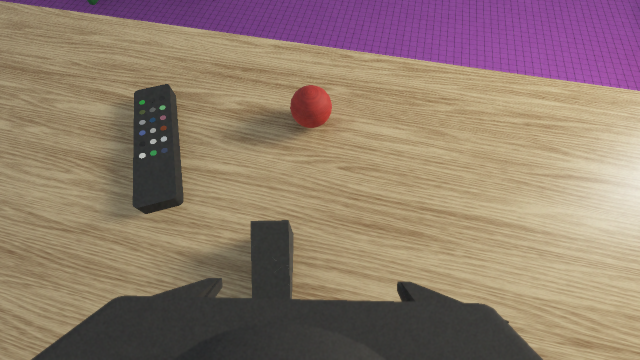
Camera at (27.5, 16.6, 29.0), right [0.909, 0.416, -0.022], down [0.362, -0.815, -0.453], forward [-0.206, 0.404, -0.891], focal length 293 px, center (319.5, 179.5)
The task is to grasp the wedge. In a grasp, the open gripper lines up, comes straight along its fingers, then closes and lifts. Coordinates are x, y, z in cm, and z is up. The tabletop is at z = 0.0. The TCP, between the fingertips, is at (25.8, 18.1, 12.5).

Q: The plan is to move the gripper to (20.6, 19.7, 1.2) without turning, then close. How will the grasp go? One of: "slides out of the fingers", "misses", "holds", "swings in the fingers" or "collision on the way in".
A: holds

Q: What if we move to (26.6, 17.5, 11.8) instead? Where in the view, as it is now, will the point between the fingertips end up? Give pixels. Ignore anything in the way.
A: (317, 302)

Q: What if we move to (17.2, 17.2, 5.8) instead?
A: (210, 260)

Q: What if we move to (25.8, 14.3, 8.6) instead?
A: (285, 353)

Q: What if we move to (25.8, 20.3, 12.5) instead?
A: (325, 247)

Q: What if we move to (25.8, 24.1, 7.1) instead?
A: (345, 220)

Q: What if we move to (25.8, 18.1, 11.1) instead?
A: (310, 287)

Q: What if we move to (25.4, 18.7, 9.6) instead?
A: (310, 279)

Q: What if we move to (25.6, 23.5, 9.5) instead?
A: (341, 216)
